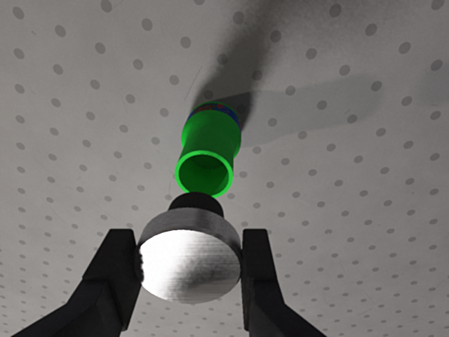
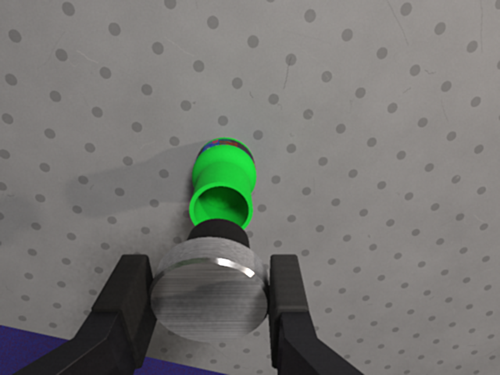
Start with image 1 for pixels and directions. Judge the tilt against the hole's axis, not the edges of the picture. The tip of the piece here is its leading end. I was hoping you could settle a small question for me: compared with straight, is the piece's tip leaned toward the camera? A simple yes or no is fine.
No
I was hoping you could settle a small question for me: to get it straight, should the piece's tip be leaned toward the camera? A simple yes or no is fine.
Yes
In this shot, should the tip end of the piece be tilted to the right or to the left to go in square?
It should be tilted to the right.
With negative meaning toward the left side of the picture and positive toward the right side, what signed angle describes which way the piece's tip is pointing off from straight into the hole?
-2°
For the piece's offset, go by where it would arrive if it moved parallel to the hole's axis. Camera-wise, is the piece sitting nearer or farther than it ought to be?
farther
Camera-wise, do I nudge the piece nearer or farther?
nearer
